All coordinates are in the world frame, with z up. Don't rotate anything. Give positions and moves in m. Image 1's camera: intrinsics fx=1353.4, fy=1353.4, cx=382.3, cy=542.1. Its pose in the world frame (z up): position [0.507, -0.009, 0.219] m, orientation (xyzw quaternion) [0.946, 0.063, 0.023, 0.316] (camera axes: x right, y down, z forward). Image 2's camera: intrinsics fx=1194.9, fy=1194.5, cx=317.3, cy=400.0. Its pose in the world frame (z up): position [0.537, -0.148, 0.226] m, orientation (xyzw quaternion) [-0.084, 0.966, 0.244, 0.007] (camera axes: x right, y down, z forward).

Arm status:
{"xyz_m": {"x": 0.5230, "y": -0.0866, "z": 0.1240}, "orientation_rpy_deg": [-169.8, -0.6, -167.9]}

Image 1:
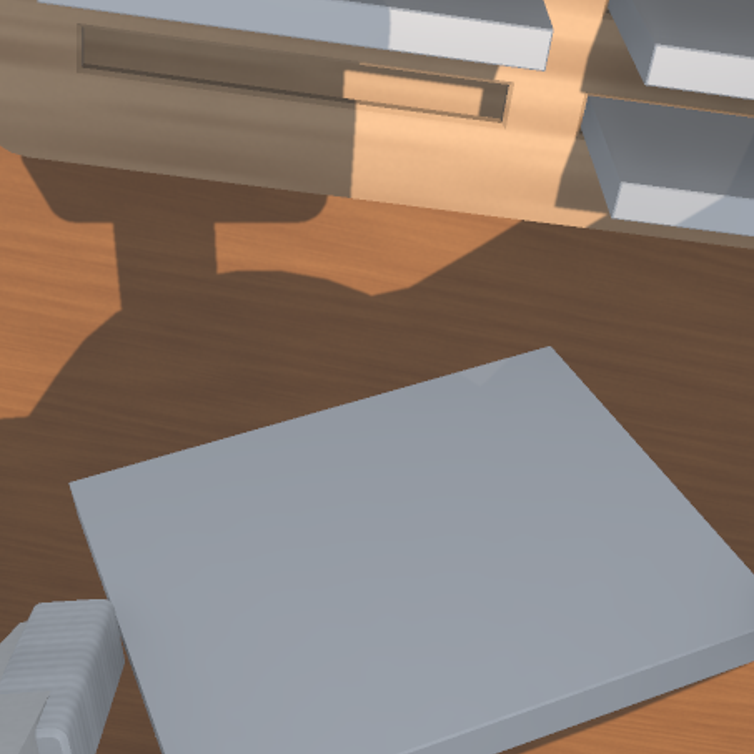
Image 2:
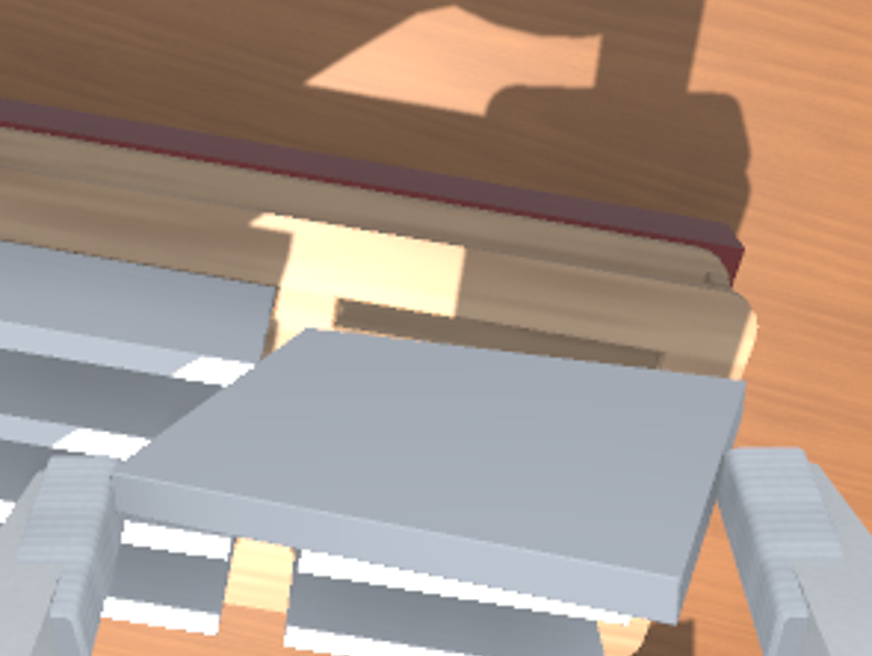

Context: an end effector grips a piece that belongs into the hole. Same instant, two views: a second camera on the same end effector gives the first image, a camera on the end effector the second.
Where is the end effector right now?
{"x": 0.5230, "y": -0.0866, "z": 0.1240}

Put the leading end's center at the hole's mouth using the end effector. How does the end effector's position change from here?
{"x": -0.0072, "y": 0.0197, "z": -0.0519}

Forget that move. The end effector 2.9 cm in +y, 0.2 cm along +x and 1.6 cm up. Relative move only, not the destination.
{"x": 0.0020, "y": 0.0290, "z": 0.0160}

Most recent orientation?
[-169.8, -0.6, -167.9]
